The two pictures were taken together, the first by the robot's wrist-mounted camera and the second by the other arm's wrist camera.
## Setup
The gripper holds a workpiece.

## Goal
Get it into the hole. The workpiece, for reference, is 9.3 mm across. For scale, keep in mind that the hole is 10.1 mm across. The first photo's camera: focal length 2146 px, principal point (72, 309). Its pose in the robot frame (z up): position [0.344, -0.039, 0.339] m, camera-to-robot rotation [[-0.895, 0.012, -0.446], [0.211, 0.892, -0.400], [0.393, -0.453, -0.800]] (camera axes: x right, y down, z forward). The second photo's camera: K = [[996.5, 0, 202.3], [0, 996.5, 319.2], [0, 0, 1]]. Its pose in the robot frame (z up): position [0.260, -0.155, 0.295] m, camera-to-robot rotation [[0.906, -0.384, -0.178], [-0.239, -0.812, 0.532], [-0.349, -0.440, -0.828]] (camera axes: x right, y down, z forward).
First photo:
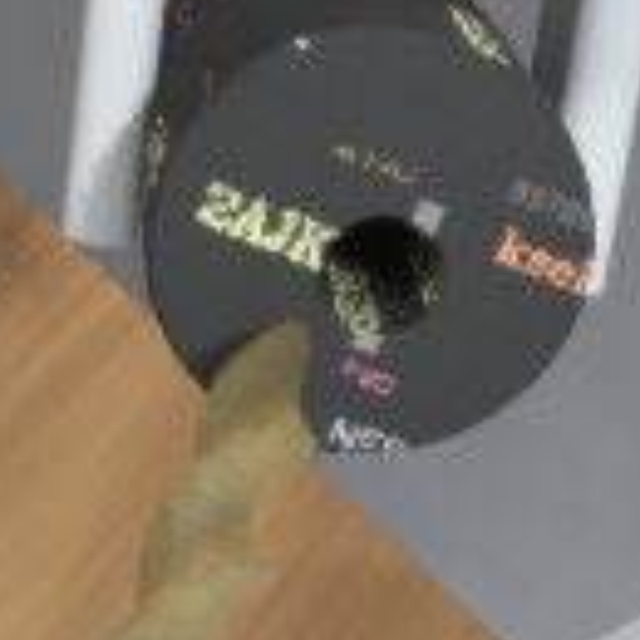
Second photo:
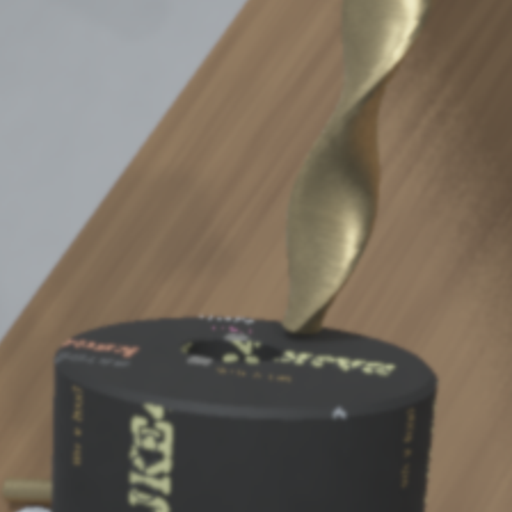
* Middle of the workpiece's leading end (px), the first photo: (278, 371)
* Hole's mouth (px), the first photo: (380, 277)
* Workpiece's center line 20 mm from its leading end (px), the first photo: (244, 466)
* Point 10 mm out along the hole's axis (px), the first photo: (393, 320)
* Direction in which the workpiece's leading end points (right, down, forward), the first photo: [0.21, -0.32, 0.92]
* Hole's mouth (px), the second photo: (232, 348)
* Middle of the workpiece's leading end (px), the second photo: (302, 325)
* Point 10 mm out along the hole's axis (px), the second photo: (238, 247)
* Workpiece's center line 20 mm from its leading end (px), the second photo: (350, 139)
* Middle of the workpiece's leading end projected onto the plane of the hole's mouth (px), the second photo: (301, 333)
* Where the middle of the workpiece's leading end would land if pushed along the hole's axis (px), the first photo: (278, 367)
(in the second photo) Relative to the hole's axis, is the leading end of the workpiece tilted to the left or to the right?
Left
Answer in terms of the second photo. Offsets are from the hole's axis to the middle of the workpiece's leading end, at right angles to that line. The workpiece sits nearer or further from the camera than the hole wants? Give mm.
Further, 8.9 mm.
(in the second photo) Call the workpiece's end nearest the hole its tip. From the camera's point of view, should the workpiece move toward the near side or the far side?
Toward the near side.
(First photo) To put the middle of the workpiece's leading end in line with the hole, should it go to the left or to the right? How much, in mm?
9.7 mm right
